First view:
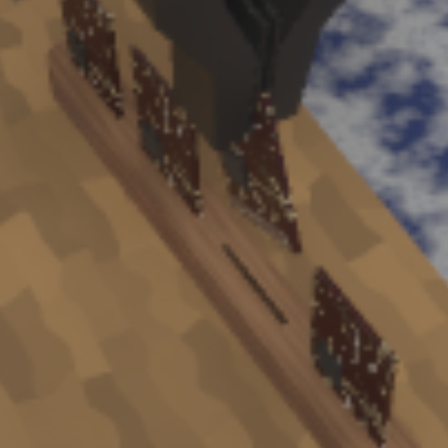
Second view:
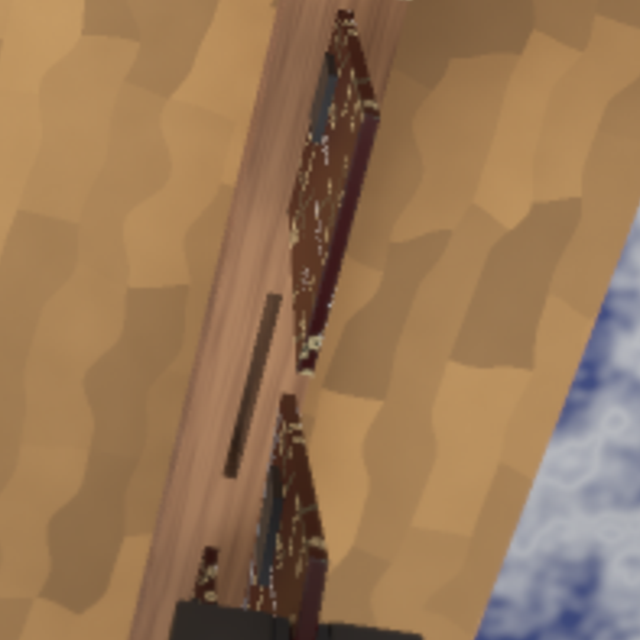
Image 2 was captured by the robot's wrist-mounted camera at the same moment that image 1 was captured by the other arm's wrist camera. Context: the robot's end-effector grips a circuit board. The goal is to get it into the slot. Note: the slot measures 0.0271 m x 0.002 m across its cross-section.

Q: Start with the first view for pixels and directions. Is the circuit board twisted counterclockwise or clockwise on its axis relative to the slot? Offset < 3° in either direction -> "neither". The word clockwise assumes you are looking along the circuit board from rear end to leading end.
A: neither
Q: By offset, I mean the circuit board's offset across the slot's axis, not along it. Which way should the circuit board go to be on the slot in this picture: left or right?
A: left
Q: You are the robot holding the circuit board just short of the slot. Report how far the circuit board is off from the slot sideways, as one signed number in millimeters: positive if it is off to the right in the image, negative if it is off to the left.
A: +2.8 mm
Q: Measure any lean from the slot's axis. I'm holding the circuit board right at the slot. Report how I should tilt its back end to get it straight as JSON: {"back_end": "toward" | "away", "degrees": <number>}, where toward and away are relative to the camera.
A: {"back_end": "toward", "degrees": 15}
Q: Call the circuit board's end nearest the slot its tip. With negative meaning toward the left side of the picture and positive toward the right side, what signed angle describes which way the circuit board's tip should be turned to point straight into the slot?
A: -11°
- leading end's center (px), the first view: [266, 229]
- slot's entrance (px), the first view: [253, 283]
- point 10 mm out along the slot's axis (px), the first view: [253, 254]
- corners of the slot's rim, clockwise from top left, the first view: [219, 246], [226, 242], [289, 321], [281, 325]
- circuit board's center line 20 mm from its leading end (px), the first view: [247, 148]
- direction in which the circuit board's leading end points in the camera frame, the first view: [0.14, 0.75, 0.65]
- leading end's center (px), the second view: [265, 517]
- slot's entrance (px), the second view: [252, 387]
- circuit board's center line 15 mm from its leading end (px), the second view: [272, 590]
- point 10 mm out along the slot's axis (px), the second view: [251, 442]
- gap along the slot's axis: 19.0 mm
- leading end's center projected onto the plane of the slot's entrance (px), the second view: [265, 403]
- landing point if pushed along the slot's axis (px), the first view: [266, 284]
